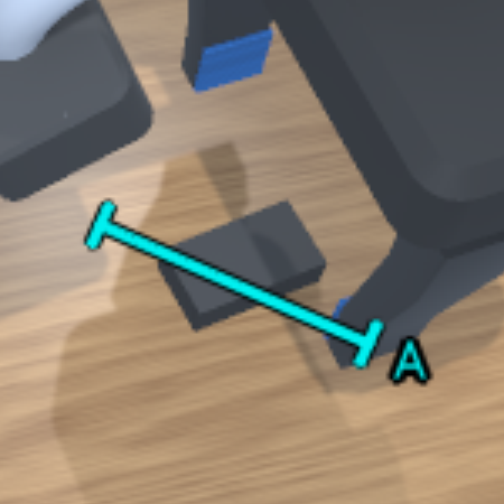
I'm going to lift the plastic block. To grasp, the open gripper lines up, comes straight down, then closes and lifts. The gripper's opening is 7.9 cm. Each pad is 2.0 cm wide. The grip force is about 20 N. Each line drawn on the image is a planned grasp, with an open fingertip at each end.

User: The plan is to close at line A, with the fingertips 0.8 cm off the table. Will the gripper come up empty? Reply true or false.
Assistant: false
